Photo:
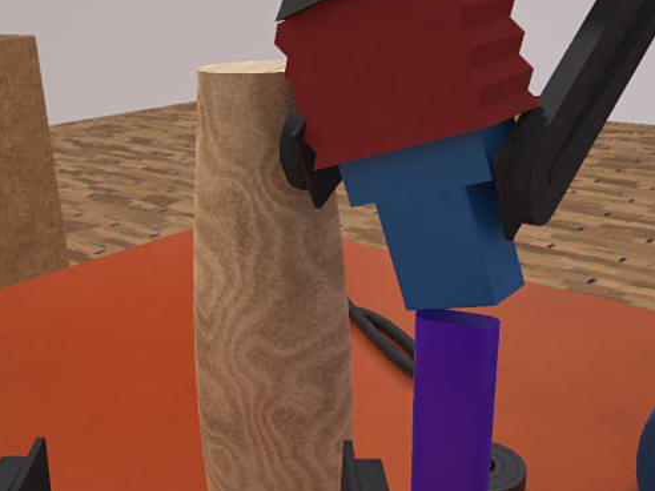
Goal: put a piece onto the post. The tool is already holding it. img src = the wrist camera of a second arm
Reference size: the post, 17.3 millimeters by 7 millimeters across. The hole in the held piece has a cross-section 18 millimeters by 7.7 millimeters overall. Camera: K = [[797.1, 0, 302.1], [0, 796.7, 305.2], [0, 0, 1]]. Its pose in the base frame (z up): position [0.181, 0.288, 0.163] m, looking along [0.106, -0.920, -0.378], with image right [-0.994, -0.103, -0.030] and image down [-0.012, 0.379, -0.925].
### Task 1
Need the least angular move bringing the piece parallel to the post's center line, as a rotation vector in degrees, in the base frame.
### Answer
[-7, -17, 0]
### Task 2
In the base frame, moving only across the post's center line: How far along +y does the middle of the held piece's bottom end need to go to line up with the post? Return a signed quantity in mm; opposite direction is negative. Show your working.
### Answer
Move right ≈ -1.2 mm, along [-1.00, 0.10, 0.00]
Move farther from the camera ≈ -1.3 mm, along [-0.10, -1.00, 0.00]
y: -1.2 × 0.1 + -1.3 × -1.0 = 1.2 mm
=> 1.2
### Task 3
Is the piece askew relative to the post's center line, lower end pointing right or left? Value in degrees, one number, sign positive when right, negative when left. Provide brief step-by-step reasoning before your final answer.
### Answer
Lower end at (464, 298)
50 mm back along its center line: (396, 50)
If it were straight, that would be at (477, 37)
The difference has a component of 82.1 px left
At about 5.54 px/mm, that's 82.1 / 5.54 = 14.8 mm
Its top leans asin(14.8 / 50) = 17° that way, so its lower end points right
=> 17
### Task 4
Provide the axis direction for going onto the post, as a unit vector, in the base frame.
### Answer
[0.00, 0.00, -1.00]
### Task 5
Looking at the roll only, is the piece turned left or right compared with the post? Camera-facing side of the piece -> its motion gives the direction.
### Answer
Left
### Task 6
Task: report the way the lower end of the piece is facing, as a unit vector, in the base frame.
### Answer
[-0.29, 0.12, -0.95]
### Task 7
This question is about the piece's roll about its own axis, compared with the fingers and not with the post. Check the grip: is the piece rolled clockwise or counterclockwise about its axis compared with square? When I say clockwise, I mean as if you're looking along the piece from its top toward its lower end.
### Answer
Clockwise
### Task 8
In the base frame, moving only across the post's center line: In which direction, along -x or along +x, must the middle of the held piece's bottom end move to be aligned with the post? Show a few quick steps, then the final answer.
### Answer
Move right ≈ -1.2 mm, along [-1.00, 0.10, 0.00]
Move farther from the camera ≈ -1.3 mm, along [-0.10, -1.00, 0.00]
x: -1.2 × -1.0 + -1.3 × -0.1 = 1.3 mm
=> +x
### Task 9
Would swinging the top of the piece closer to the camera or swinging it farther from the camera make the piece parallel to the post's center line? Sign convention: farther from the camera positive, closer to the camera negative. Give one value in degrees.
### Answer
-6
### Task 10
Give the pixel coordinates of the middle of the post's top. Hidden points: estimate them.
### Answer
(457, 317)
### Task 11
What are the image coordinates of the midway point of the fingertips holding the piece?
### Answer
(396, 187)
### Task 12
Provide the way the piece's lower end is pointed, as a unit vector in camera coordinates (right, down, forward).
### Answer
[0.30, 0.93, 0.22]
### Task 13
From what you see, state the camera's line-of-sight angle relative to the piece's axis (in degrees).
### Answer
75°
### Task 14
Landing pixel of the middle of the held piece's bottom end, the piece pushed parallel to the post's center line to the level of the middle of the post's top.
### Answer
(463, 315)
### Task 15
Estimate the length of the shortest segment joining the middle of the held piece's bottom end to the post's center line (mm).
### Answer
1.8 mm
